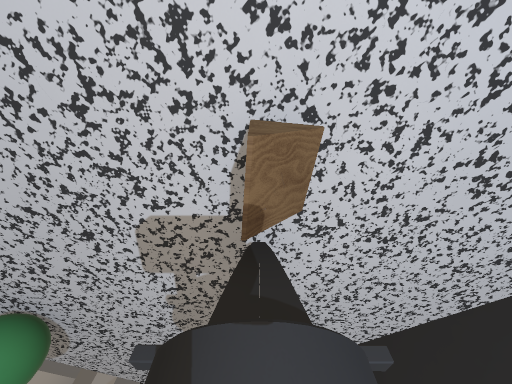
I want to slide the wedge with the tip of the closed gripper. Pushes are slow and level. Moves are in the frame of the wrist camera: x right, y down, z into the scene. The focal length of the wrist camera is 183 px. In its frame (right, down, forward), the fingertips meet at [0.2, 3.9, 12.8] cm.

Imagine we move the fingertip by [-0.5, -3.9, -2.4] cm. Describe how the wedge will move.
It slides, and turns clockwise by about 15° (seen from above).

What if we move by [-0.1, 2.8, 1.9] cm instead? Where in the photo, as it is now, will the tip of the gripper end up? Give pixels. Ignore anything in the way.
[257, 275]
